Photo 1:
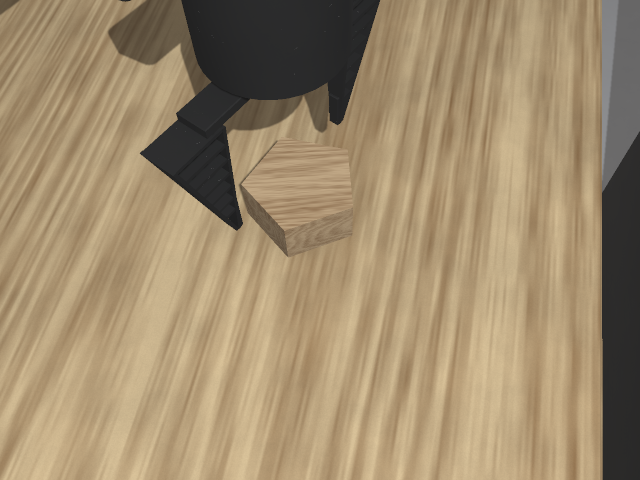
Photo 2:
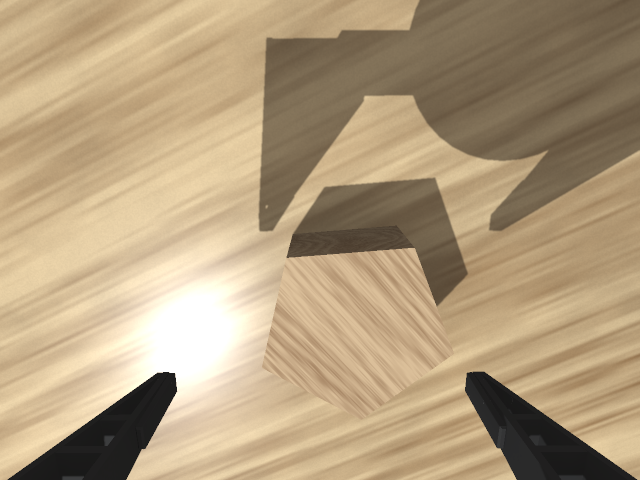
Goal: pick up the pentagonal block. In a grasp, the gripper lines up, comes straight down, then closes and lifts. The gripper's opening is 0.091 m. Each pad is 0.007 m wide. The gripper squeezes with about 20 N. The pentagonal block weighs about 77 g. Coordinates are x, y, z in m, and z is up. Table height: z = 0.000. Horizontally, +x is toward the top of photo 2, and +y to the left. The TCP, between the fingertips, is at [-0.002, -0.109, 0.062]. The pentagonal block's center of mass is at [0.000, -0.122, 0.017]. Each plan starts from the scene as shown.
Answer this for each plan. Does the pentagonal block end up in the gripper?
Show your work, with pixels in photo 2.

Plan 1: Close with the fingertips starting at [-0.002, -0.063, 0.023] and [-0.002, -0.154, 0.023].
Open fingertips: [209, 323] and [431, 323]
Their height above the table: 0.023 m
Way in: a finger hits the pentagonal block at [440, 343].
Answer: No.

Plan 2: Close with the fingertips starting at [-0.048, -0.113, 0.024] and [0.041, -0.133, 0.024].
Open fingertips: [329, 418] and [382, 220]
Their height above the table: 0.024 m
Way in: clear.
The fingers overlap it by 0.011 m from their tips.
Width at the pads: 0.069 m
Once gripped, the pads press on it about 20° from head-on.
Weight: about 77 g
Center of mass: [352, 312], 0.001 m horizontally from the middle of where it's gripped
The pads can hold that.
Answer: Yes.

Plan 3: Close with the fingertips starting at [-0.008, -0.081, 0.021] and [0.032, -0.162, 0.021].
Open fingertips: [253, 333] and [455, 240]
Their height above the table: 0.021 m
Way in: clear.
The fingers overlap it by 0.014 m from their tips.
Width at the pads: 0.065 m
Once gripped, the pads press on it about 20° from head-on.
Weight: about 77 g
Center of mass: [352, 312], 0.011 m horizontally from the middle of where it's gripped
The pads can hold that.
Answer: Yes.

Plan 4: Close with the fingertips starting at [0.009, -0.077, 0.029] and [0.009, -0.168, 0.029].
Open fingertips: [239, 305] and [473, 304]
Their height above the table: 0.029 m
Way in: clear.
The fingers overlap it by 0.006 m from their tips.
Width at the pads: 0.063 m
Once gripped, the pads press on it about 20° from head-on.
Weight: about 77 g
Center of mass: [352, 312], 0.009 m horizontally from the middle of where it's gripped
The pads can hold that.
Answer: Yes.

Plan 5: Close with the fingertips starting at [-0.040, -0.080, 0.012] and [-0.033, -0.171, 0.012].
Open fingertips: [258, 385] and [455, 373]
Their height above the table: 0.012 m
Way in: clear.
The fingers overlap it by 0.023 m from their tips.
They only catch its edge, so the first finger pushes it aside.
Answer: No.

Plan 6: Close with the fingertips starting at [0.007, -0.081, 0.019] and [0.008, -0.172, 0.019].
Open fingertips: [254, 297] and [473, 297]
Their height above the table: 0.019 m
Way in: clear.
The fingers overlap it by 0.016 m from their tips.
Width at the pads: 0.063 m
Once gripped, the pads press on it about 20° from head-on.
Weight: about 77 g
Center of mass: [352, 312], 0.008 m horizontally from the middle of where it's gripped
The pads can hold that.
Answer: Yes.
